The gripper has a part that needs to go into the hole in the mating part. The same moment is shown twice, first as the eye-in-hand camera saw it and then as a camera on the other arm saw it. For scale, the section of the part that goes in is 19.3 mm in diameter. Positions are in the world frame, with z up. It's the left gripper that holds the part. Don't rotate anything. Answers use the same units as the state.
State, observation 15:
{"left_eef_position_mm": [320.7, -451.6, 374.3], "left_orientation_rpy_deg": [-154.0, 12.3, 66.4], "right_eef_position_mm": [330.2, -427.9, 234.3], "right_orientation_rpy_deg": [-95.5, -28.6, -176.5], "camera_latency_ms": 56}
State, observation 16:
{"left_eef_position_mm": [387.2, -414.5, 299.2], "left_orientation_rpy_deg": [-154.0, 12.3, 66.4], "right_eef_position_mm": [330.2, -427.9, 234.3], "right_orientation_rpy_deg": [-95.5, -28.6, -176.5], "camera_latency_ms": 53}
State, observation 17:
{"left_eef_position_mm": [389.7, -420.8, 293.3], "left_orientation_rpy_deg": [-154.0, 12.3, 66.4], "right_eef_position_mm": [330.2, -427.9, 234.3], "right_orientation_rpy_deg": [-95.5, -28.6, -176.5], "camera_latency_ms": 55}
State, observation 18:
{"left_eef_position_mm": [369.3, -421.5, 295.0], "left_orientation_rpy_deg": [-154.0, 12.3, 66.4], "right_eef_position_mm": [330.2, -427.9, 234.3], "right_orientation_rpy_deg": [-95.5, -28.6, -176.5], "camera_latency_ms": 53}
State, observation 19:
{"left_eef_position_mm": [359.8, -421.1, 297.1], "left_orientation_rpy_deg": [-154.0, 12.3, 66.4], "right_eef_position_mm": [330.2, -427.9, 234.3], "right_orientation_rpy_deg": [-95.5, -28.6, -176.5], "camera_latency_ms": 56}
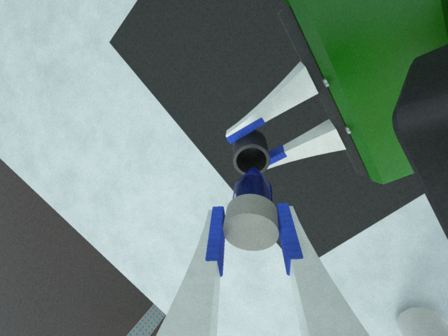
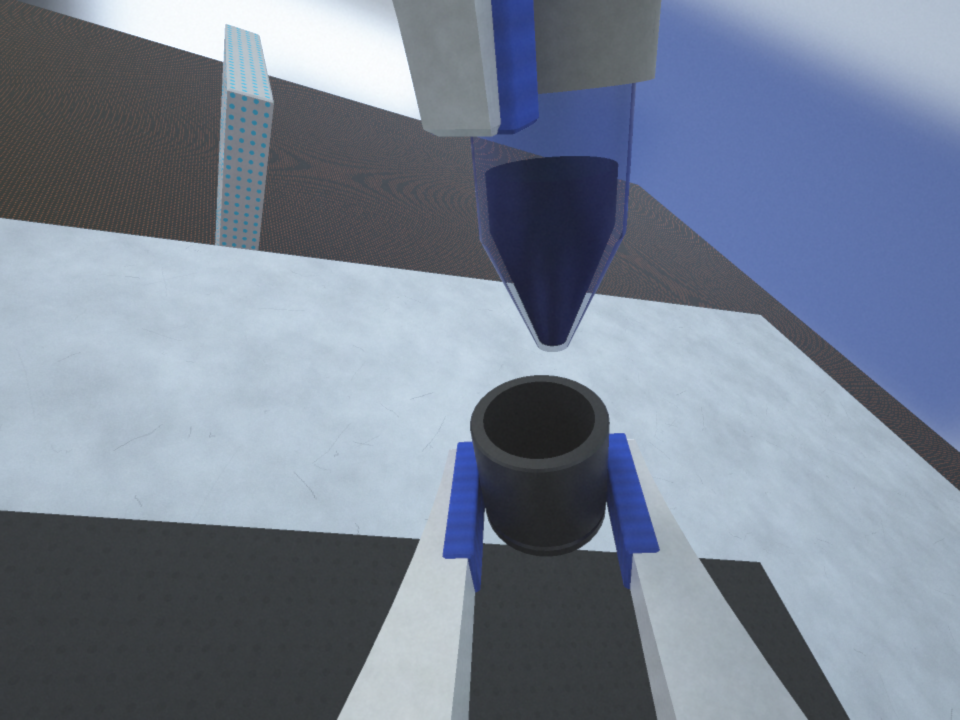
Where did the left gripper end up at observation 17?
[389.7, -420.8, 293.3]
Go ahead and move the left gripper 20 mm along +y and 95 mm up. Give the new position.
[359.8, -401.1, 392.1]
